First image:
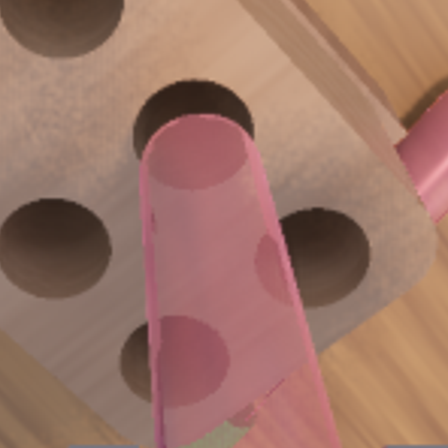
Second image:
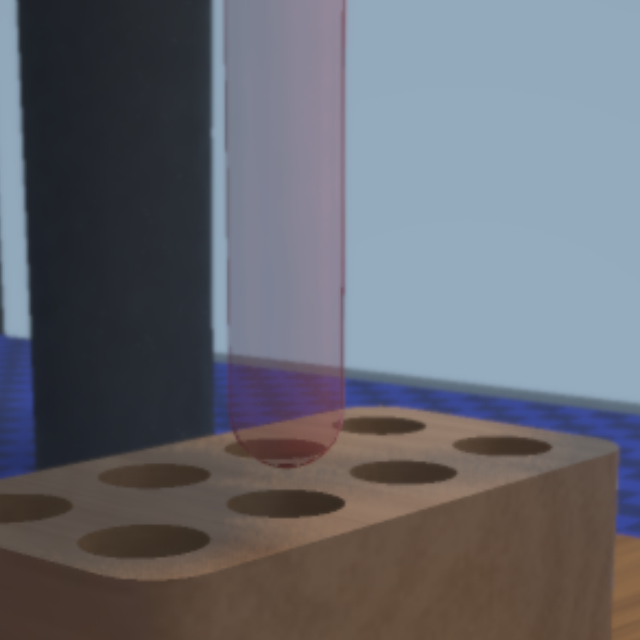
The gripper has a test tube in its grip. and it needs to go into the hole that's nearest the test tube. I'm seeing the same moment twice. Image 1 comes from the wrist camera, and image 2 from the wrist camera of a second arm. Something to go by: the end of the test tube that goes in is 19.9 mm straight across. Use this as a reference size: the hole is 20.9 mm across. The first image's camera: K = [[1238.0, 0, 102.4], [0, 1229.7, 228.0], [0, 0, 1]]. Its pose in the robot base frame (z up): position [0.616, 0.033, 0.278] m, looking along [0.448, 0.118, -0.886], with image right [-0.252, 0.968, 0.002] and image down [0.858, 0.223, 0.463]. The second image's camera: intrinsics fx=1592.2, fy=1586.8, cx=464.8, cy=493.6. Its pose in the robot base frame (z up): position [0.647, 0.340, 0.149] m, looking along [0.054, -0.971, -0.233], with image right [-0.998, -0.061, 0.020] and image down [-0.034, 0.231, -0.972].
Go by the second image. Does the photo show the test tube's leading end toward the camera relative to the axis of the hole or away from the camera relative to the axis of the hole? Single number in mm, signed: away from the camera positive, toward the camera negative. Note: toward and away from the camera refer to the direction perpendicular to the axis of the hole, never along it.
-0.1
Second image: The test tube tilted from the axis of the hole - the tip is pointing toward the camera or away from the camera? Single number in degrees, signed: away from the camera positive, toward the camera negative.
0
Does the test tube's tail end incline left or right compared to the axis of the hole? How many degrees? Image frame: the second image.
0°
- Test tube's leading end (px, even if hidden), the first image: (196, 150)
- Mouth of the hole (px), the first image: (193, 135)
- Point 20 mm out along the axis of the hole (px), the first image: (201, 185)
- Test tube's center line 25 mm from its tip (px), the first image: (208, 217)
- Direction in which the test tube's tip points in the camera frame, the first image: [0.00, -0.46, 0.89]
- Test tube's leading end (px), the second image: (286, 466)
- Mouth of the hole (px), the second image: (285, 503)
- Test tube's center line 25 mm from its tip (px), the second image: (286, 324)
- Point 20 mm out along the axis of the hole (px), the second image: (285, 391)
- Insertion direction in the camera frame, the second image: [-0.02, 0.97, 0.23]
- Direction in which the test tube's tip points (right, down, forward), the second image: [-0.02, 0.97, 0.23]
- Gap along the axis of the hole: 6.7 mm
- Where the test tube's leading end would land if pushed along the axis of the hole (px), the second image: (287, 503)
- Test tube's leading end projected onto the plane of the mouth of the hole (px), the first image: (194, 134)
